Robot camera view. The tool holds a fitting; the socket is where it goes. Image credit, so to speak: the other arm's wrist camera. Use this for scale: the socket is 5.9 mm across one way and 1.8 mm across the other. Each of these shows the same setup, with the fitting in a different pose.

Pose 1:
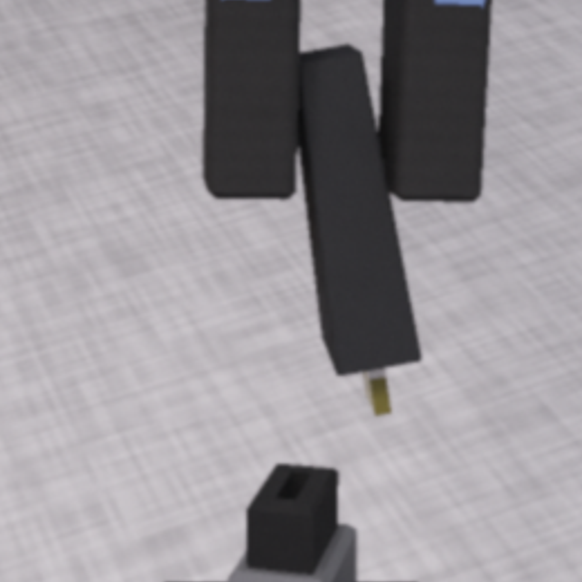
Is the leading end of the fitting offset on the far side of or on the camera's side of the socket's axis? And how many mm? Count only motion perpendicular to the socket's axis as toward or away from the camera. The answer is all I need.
5.0 mm to the camera's side

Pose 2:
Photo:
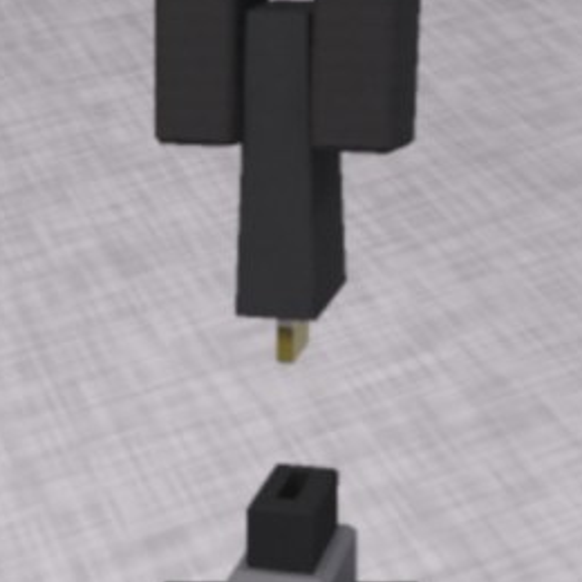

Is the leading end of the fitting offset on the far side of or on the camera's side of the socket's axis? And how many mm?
0.0 mm

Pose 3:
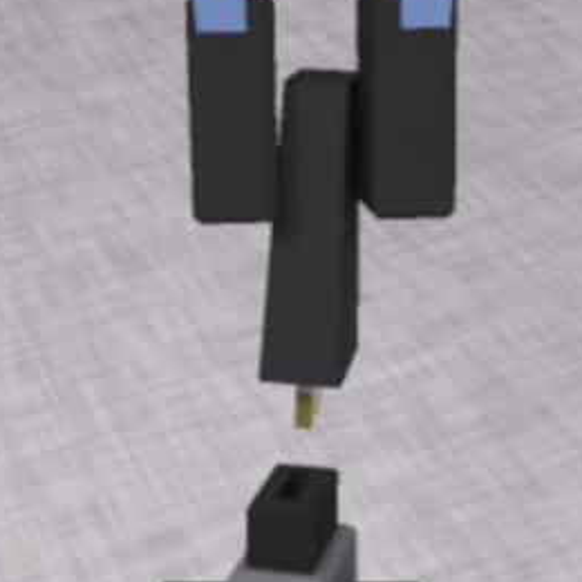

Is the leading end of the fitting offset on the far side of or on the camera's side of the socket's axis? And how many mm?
1.7 mm to the camera's side

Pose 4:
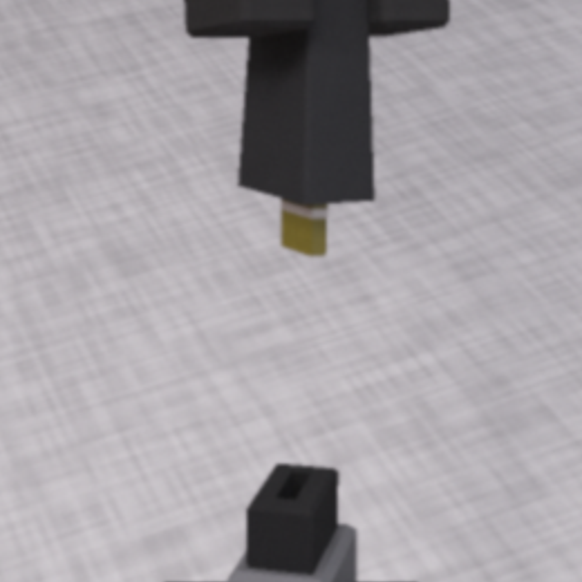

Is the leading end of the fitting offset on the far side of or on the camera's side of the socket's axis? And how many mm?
3.1 mm to the far side

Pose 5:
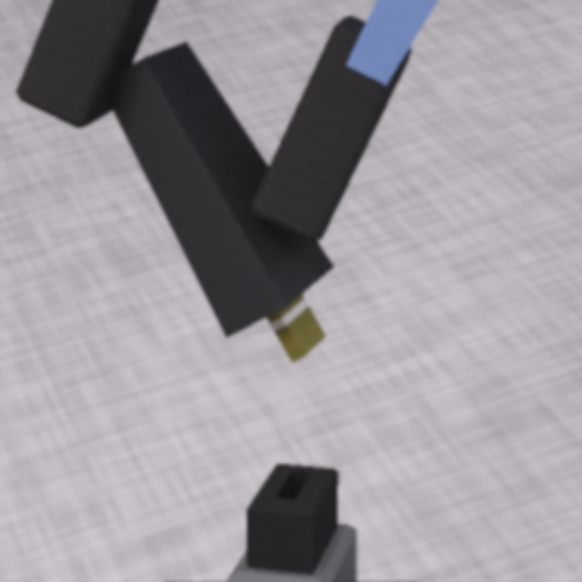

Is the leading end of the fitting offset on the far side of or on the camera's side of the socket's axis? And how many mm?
6.2 mm to the far side

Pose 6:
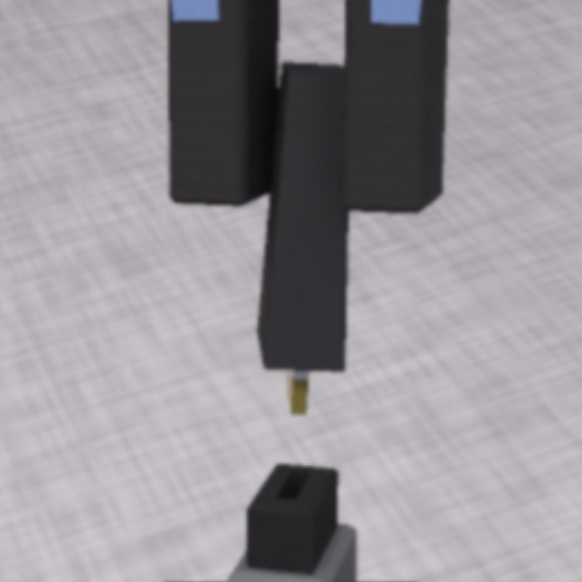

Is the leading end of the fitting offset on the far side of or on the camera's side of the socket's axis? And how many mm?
1.2 mm to the far side

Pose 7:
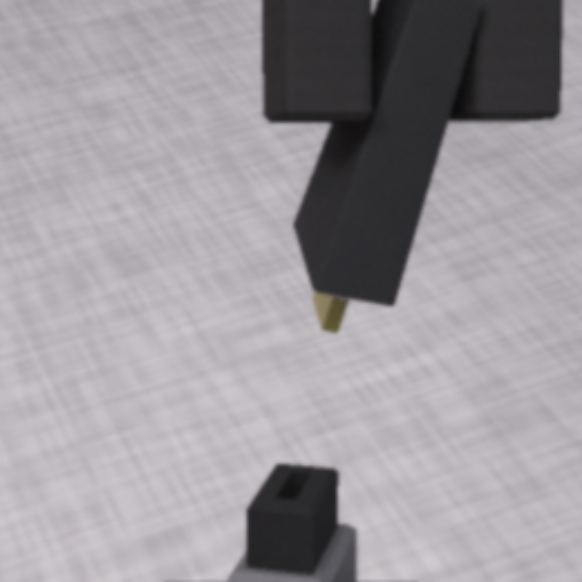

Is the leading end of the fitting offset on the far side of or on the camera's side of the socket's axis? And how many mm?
2.8 mm to the camera's side

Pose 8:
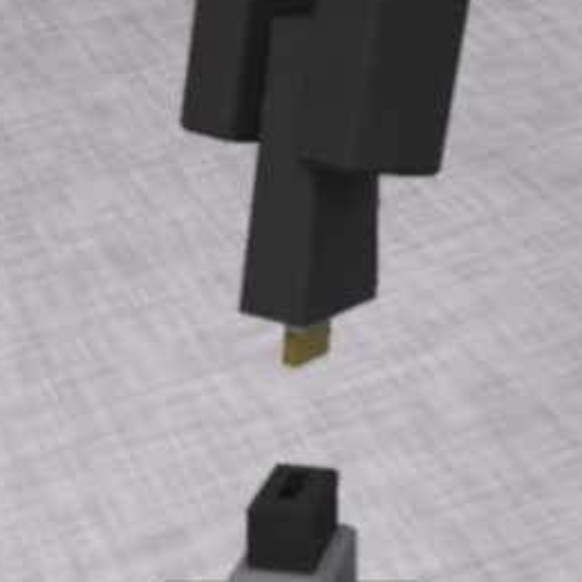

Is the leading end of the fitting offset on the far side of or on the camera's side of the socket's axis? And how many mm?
1.9 mm to the far side
